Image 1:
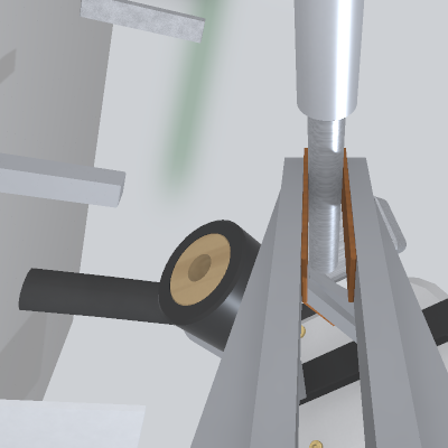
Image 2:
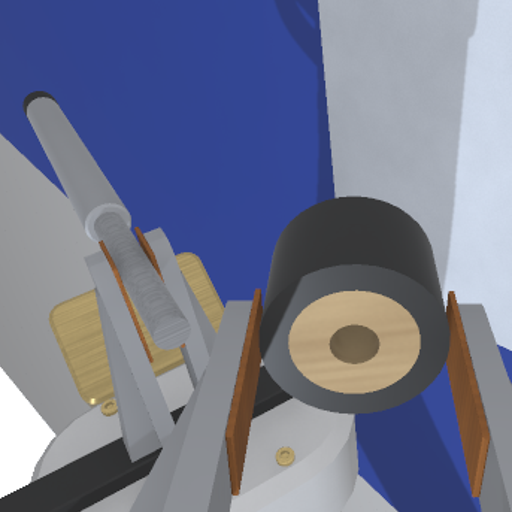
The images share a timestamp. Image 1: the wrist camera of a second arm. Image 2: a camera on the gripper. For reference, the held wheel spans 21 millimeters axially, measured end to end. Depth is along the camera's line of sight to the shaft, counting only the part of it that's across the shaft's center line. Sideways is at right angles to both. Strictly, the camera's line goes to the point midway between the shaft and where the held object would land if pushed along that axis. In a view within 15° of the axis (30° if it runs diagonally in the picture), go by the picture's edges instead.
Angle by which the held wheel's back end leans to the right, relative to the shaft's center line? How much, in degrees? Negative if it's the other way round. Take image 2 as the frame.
-27.1
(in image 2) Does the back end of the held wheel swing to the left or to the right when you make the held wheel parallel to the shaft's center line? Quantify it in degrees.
right, 27.1°
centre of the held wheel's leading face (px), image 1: (199, 267)
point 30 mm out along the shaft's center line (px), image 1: (322, 326)
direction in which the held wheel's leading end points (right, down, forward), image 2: [0.00, -0.51, 0.86]
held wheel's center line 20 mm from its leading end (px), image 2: (354, 338)
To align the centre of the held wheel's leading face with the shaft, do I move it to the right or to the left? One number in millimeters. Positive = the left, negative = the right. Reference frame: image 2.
31.8
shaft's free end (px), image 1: (323, 261)
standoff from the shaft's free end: 11.5 mm
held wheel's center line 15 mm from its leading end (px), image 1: (234, 291)
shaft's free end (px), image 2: (172, 333)
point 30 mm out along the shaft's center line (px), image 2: (238, 446)
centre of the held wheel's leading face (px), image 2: (353, 265)
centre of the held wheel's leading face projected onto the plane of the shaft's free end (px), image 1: (192, 239)
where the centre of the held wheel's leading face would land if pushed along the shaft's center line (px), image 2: (321, 237)
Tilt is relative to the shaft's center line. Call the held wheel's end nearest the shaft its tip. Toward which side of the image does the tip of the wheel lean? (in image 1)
Left
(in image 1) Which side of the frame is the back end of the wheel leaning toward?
Right
